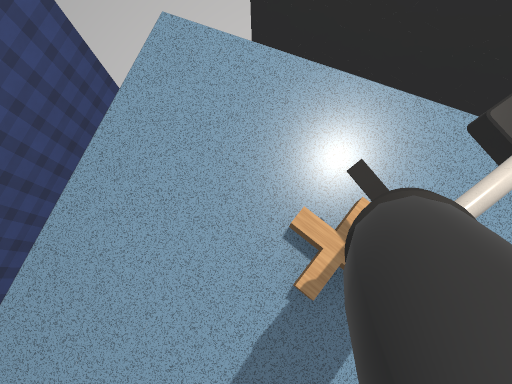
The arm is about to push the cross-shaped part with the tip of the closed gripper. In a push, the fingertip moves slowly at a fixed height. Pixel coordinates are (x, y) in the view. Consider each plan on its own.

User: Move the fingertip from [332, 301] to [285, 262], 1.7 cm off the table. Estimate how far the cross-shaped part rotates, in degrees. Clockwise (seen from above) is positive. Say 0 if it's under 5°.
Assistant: 42

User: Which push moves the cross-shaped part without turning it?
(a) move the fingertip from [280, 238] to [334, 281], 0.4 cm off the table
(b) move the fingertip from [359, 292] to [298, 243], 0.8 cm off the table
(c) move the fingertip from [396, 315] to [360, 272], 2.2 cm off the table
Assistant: (c)

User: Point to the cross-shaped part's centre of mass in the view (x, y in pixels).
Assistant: [336, 247]

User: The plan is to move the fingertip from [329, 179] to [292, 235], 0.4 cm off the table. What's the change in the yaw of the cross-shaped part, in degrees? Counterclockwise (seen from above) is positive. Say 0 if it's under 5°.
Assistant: 42

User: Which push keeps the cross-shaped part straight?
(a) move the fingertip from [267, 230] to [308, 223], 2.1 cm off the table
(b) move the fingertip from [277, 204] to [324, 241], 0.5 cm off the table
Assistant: (b)

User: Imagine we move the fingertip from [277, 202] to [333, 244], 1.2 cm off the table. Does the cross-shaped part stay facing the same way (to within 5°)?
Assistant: Yes
